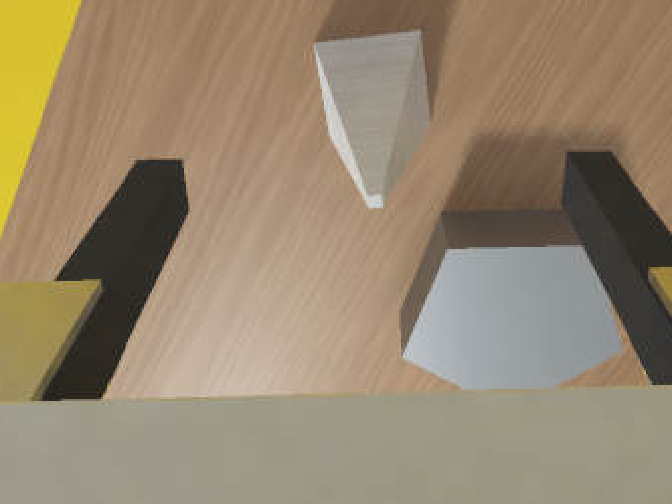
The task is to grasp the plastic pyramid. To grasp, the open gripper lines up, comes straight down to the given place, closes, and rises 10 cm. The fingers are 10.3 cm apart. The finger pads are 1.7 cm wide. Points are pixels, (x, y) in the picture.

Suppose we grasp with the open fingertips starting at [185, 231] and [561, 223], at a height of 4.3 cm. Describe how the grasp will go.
The fingers miss it, and close on air.
